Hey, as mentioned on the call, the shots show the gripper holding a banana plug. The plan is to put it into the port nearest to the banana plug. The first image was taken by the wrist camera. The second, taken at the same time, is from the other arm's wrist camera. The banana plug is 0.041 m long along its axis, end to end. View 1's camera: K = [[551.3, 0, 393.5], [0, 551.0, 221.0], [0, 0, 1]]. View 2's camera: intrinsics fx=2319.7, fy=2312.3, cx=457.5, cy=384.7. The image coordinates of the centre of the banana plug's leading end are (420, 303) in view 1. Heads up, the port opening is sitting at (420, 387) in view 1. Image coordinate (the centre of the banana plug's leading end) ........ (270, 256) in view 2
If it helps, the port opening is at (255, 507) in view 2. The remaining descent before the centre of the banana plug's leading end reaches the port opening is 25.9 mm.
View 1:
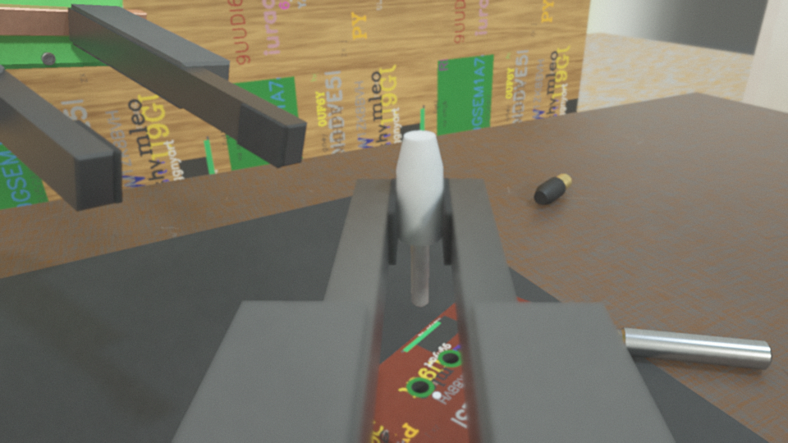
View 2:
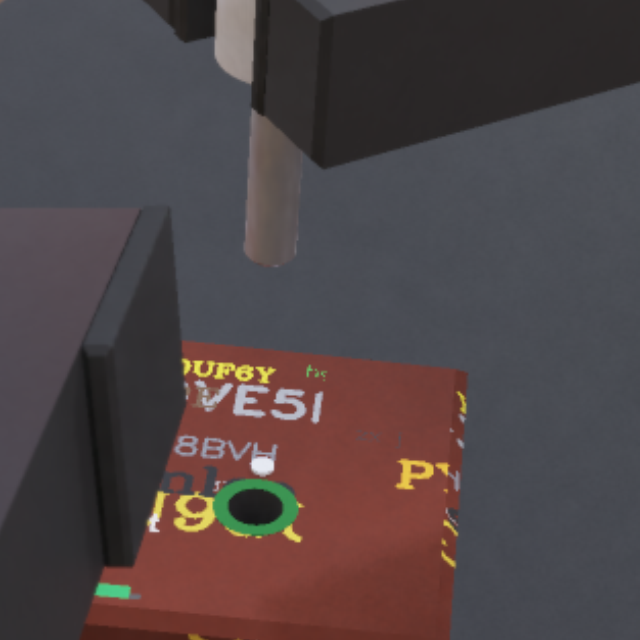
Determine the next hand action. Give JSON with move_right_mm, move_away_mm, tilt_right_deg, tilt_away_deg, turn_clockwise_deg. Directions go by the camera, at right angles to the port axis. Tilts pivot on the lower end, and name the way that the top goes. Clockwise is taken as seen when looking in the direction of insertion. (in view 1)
{"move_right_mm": 0.0, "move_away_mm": 0.0, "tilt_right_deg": 0, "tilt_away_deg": 0, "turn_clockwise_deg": 0}
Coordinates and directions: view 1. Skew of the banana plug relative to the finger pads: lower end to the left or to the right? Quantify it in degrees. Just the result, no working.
0°
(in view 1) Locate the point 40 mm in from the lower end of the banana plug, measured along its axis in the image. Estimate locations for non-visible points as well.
(419, 139)
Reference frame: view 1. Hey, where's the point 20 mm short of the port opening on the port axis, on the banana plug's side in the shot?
(420, 323)
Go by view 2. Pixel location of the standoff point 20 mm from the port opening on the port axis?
(266, 317)
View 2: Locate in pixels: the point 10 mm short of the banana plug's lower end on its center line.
(276, 147)
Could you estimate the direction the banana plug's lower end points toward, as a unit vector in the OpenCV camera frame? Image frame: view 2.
[-0.10, 0.78, 0.61]
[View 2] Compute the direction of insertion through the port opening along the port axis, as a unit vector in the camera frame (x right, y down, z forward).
[-0.10, 0.78, 0.61]
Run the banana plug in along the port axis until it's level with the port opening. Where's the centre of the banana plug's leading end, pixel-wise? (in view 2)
(255, 507)
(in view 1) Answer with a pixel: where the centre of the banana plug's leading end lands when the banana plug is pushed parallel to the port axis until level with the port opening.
(420, 387)
